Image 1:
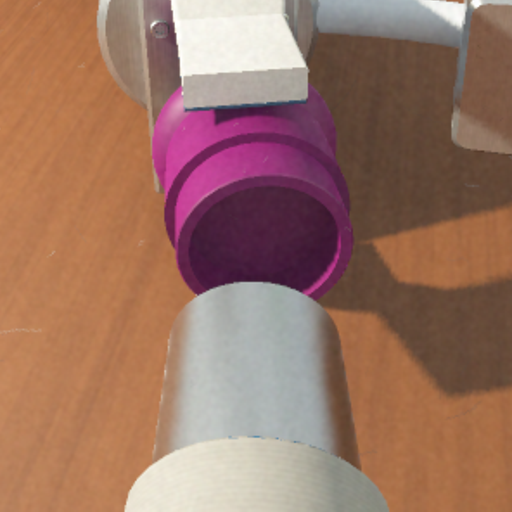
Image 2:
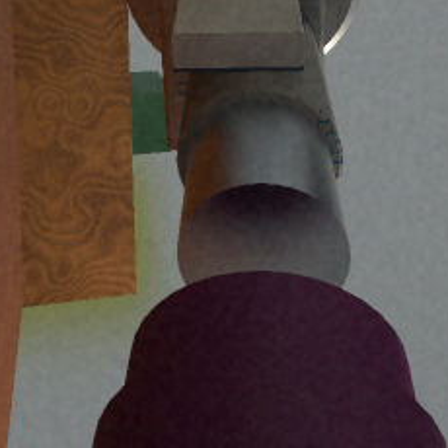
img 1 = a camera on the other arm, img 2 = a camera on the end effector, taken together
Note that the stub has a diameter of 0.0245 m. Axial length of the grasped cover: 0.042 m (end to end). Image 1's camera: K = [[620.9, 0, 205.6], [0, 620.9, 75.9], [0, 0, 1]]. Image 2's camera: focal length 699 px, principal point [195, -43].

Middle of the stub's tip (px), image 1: [254, 346]
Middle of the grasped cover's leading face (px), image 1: [264, 250]
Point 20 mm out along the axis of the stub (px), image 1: [253, 251]
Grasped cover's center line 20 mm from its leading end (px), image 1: [251, 185]
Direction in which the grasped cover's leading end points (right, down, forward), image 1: [0.05, 0.40, -0.92]
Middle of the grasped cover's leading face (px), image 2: [267, 370]
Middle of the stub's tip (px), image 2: [262, 257]
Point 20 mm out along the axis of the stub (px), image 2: [267, 381]
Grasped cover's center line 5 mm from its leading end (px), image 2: [267, 414]
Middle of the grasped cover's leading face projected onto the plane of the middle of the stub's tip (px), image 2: [262, 245]
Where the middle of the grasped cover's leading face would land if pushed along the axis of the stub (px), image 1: [268, 347]

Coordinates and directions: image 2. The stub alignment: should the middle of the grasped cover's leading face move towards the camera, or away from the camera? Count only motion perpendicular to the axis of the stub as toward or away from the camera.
Away

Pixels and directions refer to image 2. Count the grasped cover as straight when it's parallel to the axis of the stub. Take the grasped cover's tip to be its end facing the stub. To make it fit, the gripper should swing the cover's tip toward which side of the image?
Left

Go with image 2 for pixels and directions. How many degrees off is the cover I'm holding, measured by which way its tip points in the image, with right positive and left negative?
2°

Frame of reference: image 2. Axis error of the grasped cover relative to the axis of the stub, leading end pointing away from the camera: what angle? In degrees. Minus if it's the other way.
-6

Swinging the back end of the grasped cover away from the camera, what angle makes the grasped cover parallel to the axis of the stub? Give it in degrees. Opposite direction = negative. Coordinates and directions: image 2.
-6

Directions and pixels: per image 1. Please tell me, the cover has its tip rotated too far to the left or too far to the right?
Too far to the right.

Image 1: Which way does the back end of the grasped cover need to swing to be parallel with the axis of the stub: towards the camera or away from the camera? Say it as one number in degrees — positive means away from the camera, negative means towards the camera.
-1
